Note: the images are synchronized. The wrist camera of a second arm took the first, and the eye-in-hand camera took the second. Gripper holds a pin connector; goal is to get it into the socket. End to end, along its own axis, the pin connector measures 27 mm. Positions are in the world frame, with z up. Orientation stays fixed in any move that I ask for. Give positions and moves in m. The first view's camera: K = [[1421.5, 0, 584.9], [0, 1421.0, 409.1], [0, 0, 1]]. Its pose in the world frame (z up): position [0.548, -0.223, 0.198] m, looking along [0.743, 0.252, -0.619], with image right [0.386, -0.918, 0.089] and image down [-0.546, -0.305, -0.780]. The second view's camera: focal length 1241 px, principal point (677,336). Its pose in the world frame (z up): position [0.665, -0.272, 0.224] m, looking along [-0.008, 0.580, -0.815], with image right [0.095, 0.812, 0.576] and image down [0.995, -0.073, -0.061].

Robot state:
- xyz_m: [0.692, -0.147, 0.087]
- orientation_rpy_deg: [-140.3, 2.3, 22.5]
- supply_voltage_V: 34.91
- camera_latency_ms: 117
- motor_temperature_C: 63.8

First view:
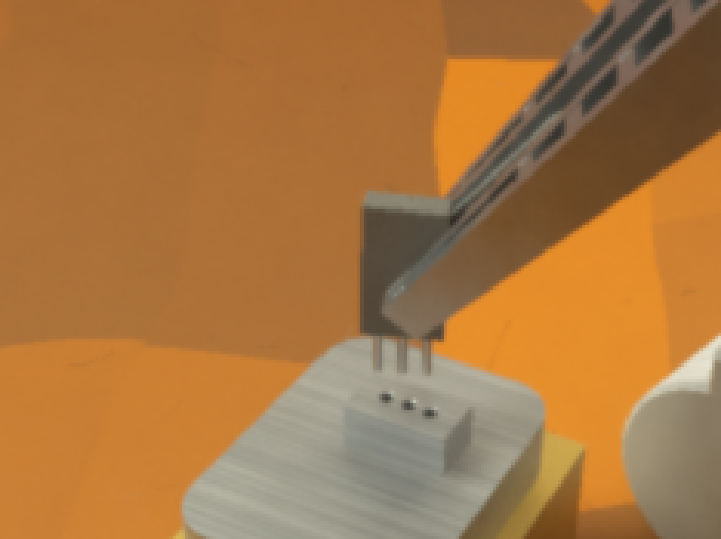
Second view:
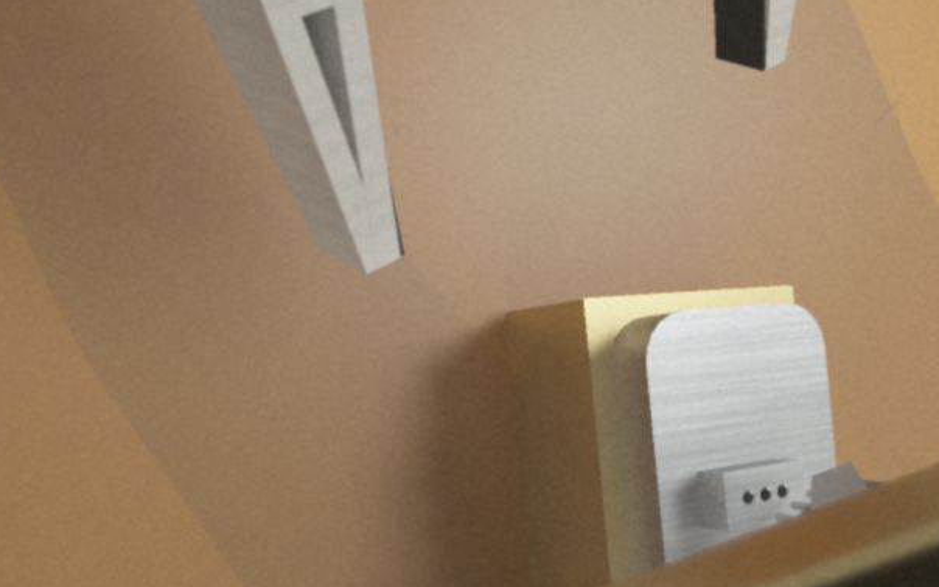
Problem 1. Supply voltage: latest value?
34.91 V
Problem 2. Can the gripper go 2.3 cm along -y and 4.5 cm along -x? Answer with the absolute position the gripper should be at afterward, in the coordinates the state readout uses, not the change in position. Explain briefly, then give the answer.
Now at [0.692, -0.147, 0.087]
Move by [-0.045, -0.023, 0.000]
x: 0.692 - 0.045 = 0.647
y: -0.147 - 0.023 = -0.170
z: 0.087 + 0.000 = 0.087
Final answer: [0.647, -0.170, 0.087]
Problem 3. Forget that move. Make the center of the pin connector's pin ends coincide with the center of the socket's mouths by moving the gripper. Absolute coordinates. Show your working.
Now at [0.692, -0.147, 0.087]
Move by [-0.002, -0.002, -0.004]
x: 0.692 - 0.002 = 0.690
y: -0.147 - 0.002 = -0.149
z: 0.087 - 0.004 = 0.083
Final answer: [0.690, -0.149, 0.083]
